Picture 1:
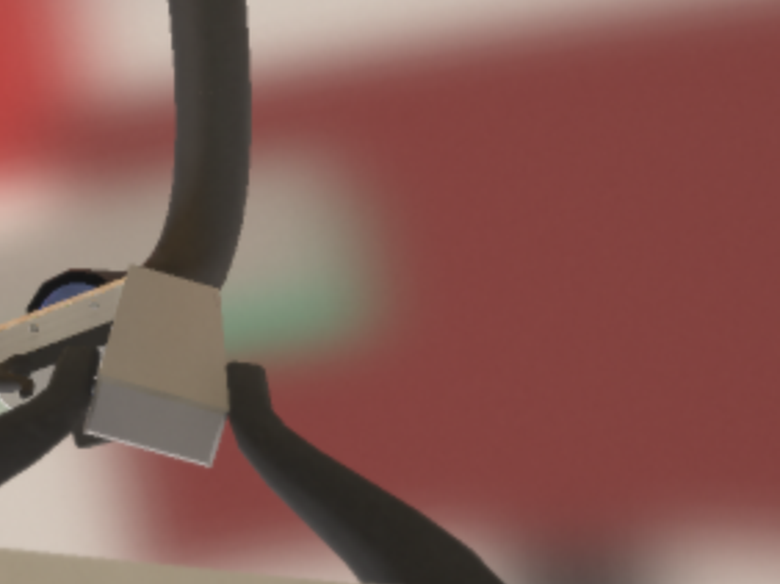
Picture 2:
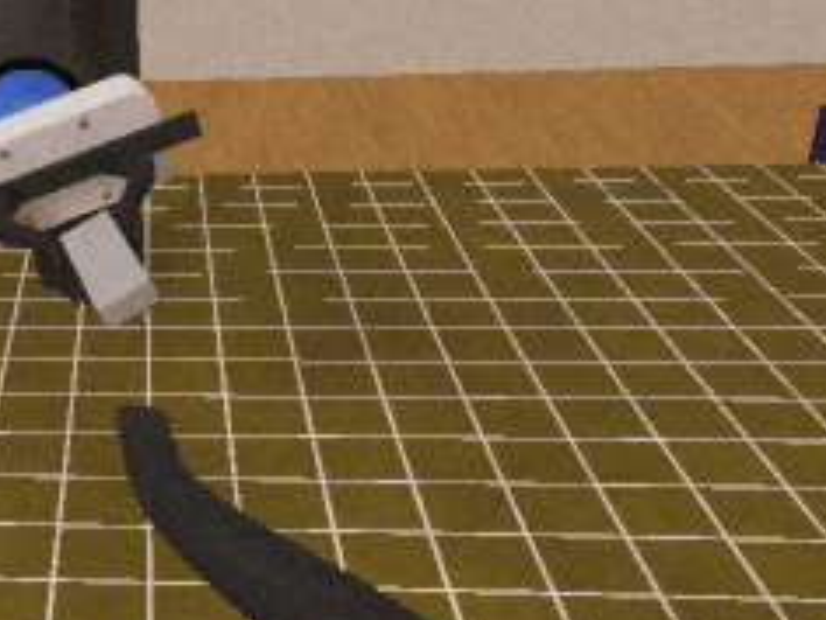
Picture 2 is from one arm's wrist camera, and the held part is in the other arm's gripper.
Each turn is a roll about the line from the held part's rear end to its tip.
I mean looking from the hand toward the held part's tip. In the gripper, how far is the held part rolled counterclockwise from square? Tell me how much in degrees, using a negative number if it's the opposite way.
-10.5
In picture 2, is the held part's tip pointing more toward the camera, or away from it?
toward
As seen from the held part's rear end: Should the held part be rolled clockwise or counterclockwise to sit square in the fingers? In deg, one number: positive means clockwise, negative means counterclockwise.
-10.5
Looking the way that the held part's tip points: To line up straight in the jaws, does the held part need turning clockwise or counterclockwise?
counterclockwise
